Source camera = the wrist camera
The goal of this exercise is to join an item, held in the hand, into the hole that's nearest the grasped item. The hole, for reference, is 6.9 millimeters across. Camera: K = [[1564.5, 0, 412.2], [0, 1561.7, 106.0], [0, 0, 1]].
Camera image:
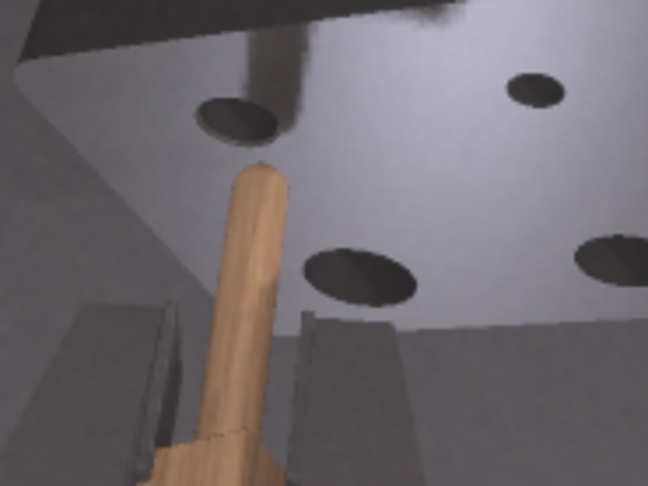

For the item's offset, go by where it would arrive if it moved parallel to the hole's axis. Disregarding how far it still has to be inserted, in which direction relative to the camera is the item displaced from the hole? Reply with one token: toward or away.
away
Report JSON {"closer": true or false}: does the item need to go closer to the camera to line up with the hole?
{"closer": true}
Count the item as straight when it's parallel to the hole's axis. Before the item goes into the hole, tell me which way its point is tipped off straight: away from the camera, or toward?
Away
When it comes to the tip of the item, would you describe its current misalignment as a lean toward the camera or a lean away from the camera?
Away
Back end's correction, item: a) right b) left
b
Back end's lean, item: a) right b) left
a
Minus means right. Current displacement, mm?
-3.1 mm
